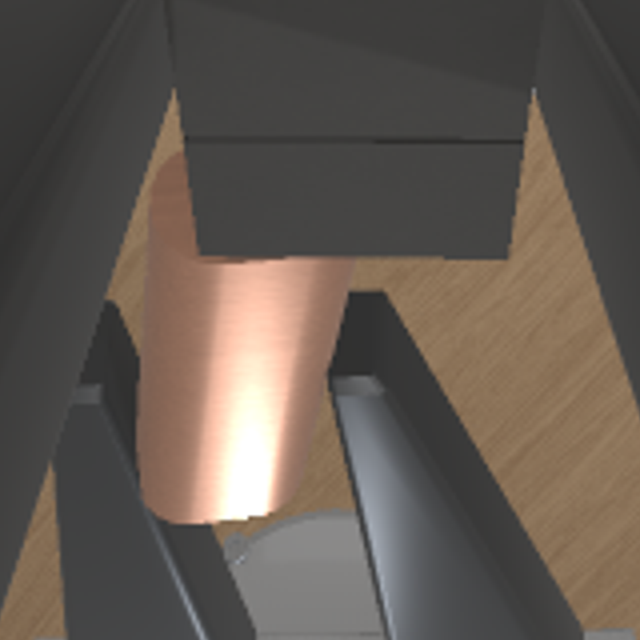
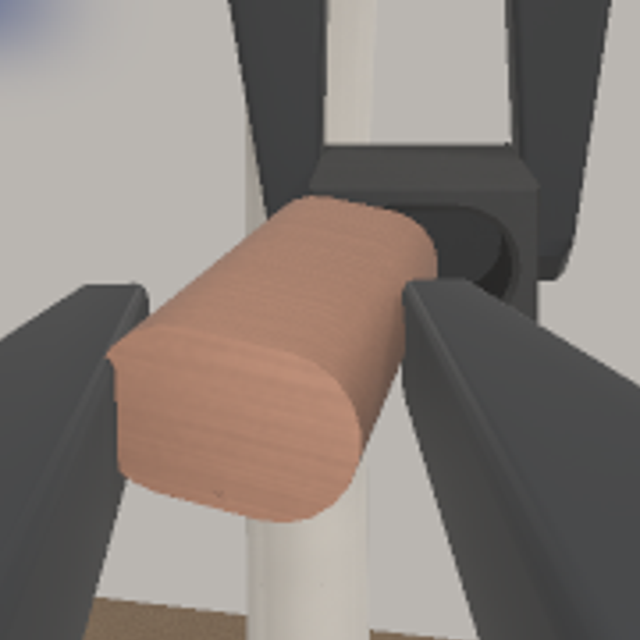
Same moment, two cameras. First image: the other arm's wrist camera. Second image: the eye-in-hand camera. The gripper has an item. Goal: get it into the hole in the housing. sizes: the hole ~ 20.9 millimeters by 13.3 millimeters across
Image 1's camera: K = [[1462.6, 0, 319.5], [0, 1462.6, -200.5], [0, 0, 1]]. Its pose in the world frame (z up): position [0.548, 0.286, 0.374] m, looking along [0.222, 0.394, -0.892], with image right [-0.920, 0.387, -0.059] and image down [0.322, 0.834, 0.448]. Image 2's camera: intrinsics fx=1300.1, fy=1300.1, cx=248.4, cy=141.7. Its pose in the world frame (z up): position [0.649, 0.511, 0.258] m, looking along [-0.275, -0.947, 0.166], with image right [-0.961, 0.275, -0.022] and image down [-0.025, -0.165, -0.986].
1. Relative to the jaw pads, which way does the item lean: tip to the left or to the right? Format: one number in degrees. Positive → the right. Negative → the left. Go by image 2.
13

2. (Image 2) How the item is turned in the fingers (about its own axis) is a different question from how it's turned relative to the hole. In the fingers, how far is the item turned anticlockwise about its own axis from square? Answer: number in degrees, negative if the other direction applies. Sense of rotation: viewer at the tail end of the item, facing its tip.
-11

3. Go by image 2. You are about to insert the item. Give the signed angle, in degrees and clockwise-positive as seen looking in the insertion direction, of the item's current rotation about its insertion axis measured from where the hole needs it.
+11°

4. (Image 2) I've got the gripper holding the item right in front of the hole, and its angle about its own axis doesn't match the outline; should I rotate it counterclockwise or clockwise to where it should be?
Rotate it 11° counterclockwise.

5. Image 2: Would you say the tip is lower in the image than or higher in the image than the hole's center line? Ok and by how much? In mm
1.6 mm higher
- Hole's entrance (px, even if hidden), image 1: (353, 164)
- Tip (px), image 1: (260, 196)
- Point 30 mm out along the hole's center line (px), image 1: (353, 322)
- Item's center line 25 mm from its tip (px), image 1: (240, 327)
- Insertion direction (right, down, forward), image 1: [-0.01, -0.73, -0.68]
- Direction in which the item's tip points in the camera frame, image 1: [0.11, -0.73, -0.68]
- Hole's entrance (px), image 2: (423, 267)
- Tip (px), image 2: (349, 257)
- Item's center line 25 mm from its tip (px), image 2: (309, 309)
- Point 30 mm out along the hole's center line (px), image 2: (430, 336)
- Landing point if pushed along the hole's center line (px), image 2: (350, 252)
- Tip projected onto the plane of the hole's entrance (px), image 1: (259, 180)

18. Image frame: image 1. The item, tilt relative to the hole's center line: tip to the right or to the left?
Right

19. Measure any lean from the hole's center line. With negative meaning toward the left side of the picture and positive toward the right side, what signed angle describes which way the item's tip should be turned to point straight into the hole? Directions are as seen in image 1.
-7°
